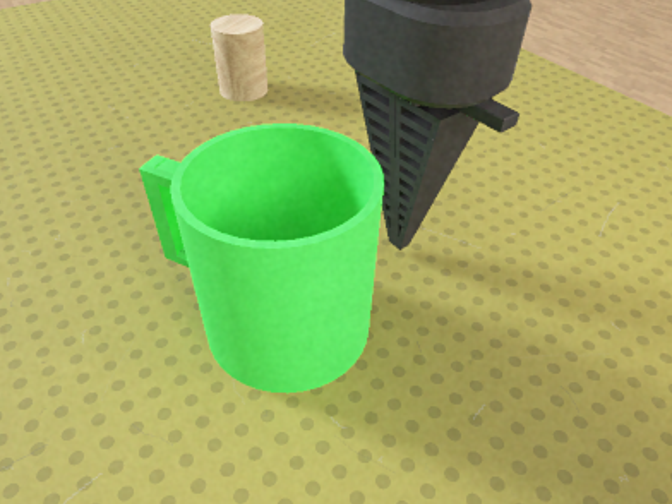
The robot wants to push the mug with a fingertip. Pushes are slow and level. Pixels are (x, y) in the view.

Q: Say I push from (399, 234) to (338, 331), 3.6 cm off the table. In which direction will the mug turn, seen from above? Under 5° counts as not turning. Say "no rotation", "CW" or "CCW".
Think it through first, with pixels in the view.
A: In the view, it goes mostly down.
The center of mass is at (273, 266).
The push's line passes right of the center of mass.
Pushing down, right of the center of mass, turns it clockwise.
Answer: CW
